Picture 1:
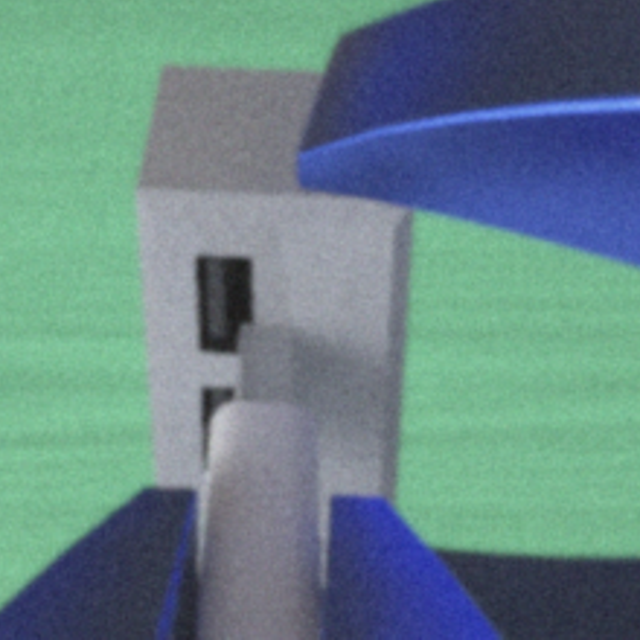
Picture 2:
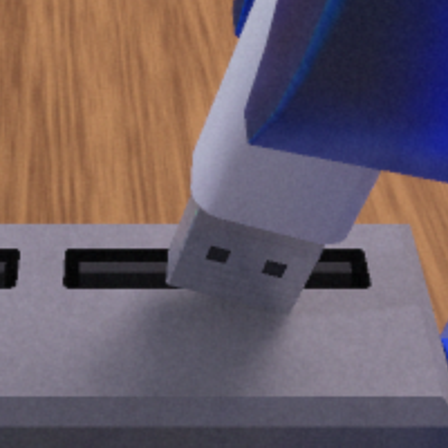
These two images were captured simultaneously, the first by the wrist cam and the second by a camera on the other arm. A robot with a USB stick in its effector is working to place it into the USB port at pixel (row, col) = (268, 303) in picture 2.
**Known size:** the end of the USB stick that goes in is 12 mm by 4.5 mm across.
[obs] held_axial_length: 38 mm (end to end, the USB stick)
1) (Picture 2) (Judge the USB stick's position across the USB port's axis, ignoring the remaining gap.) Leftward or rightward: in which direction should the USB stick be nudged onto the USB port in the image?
Rightward

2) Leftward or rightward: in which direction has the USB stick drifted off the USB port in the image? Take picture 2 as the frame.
Leftward

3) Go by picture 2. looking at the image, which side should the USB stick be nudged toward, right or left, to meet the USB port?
right

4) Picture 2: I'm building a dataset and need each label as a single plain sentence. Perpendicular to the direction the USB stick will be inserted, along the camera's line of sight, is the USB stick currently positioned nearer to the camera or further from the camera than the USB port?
It is positioned nearer to the camera.

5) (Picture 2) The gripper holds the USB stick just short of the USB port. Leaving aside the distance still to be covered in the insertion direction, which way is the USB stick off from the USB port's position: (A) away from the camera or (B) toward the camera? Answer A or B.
B

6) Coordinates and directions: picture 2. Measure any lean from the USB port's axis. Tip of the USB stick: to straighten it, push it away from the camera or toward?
Toward

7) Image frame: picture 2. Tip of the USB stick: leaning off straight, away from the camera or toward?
Away

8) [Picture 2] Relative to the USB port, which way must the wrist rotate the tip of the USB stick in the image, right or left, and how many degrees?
Right, 15 degrees

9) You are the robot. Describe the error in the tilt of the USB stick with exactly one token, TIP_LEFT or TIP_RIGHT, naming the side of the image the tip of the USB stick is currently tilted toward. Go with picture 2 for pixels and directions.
TIP_LEFT

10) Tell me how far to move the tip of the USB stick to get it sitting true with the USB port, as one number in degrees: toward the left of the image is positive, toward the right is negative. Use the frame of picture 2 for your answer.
-15°

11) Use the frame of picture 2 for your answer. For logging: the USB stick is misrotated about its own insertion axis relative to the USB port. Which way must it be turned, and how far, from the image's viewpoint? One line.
counterclockwise 5 degrees

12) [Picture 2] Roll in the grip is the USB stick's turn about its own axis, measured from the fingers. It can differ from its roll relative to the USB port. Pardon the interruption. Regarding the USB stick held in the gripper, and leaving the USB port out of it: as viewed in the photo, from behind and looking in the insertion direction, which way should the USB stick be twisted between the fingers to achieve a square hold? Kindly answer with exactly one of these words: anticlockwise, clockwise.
anticlockwise

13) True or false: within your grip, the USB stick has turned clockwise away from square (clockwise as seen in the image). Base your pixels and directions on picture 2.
True
